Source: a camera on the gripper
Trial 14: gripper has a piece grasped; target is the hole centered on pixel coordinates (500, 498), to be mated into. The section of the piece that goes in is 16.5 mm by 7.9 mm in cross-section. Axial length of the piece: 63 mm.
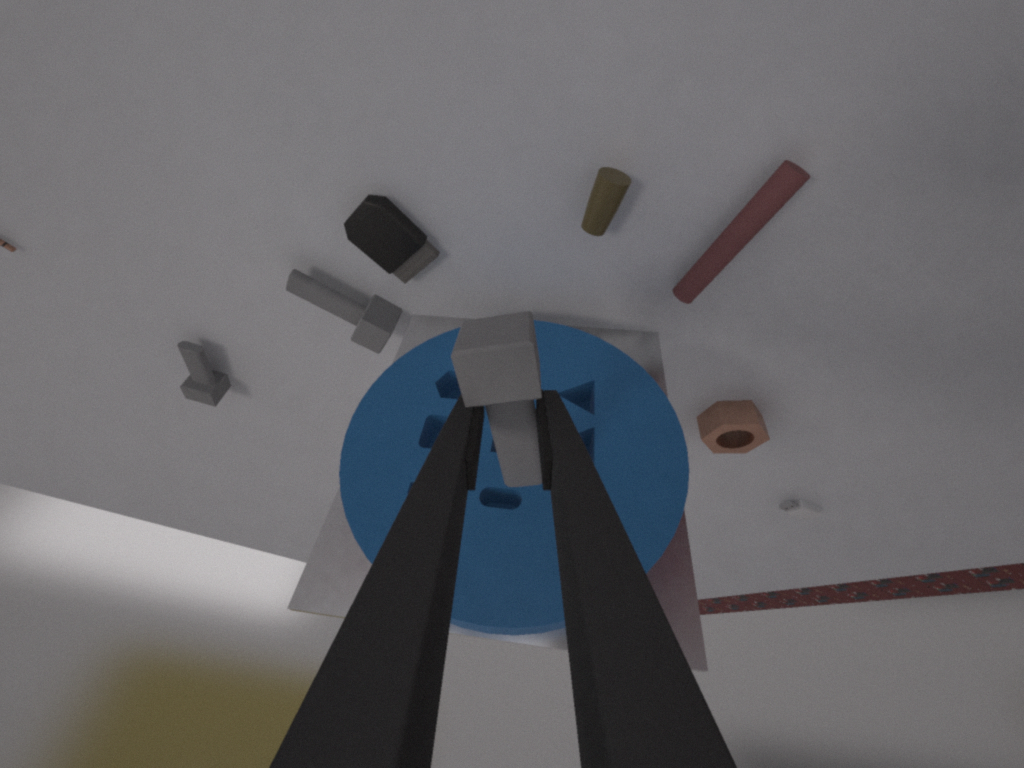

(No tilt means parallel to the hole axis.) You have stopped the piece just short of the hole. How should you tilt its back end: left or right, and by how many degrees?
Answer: Right, 8°
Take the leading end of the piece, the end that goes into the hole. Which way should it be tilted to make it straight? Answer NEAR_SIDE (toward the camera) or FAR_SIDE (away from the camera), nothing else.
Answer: FAR_SIDE
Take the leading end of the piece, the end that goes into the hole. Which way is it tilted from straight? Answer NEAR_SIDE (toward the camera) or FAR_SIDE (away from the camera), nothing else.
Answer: NEAR_SIDE
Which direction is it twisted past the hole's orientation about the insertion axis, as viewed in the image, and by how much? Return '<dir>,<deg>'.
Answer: counterclockwise,7
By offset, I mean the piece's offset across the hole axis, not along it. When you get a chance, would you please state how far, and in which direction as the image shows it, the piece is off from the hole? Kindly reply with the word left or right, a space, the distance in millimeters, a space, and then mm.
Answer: right 10.1 mm
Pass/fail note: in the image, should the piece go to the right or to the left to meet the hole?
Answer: To the left
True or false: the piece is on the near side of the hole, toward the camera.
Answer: False
